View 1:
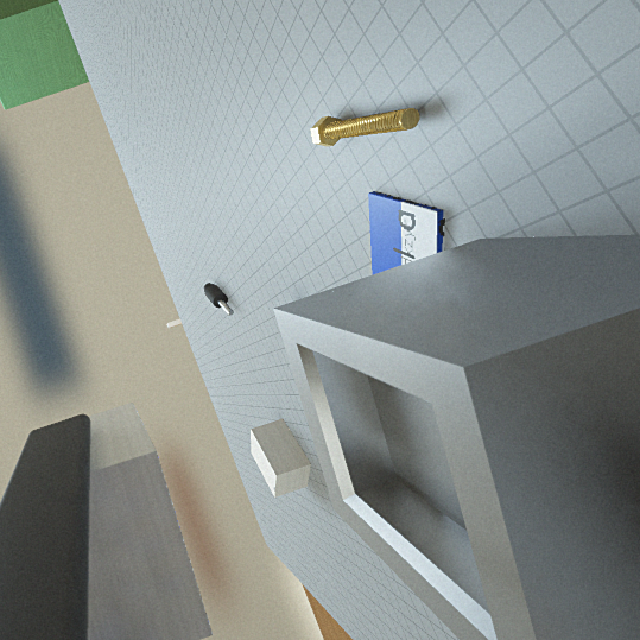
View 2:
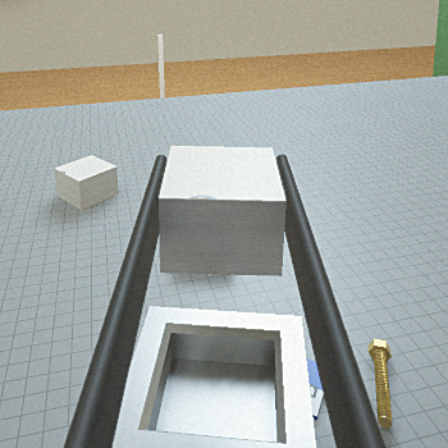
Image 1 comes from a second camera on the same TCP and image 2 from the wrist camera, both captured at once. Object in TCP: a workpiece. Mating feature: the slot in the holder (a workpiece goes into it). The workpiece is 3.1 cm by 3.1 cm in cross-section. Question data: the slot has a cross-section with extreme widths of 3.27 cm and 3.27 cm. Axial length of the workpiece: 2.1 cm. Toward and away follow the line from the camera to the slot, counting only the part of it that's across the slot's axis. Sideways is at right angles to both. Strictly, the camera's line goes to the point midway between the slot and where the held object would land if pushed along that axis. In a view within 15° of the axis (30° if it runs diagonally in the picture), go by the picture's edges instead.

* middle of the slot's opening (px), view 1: (376, 463)
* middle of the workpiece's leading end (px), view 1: (165, 498)
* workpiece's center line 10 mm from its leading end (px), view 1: (116, 514)
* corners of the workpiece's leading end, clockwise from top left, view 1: (132, 402), (156, 450), (213, 635), (172, 531)
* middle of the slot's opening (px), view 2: (217, 374)
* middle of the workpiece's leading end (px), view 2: (220, 238)
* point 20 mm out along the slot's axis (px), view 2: (216, 312)
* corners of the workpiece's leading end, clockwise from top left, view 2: (171, 208), (269, 210), (281, 276), (159, 273)
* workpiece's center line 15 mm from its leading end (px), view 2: (221, 190)
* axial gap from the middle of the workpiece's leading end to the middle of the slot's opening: 37 mm
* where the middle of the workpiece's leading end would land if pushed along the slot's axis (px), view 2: (221, 348)
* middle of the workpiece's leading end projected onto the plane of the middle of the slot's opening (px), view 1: (343, 438)
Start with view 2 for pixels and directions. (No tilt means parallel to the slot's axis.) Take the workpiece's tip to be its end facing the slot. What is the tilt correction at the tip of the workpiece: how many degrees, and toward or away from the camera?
2° toward the camera
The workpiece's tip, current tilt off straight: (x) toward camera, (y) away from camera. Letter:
y
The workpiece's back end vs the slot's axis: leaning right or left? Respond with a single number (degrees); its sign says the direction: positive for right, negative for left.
+1
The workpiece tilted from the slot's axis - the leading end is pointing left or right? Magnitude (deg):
1° left
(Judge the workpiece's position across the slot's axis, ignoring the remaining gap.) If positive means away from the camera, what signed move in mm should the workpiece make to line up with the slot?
-9 mm
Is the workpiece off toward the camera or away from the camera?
away from the camera
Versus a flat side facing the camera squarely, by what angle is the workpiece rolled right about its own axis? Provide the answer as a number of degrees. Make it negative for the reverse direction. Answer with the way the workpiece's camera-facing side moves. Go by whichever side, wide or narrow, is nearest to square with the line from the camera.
+1
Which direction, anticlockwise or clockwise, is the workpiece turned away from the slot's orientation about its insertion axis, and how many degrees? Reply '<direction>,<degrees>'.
anticlockwise,5
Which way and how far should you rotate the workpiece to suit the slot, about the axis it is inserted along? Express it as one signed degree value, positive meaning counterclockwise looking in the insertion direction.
-5°
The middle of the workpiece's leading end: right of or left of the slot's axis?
right
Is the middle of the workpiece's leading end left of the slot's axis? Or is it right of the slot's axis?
right
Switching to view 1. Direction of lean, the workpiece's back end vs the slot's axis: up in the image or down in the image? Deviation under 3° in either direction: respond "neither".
neither
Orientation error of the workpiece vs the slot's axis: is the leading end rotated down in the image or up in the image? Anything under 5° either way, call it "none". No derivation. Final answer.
none
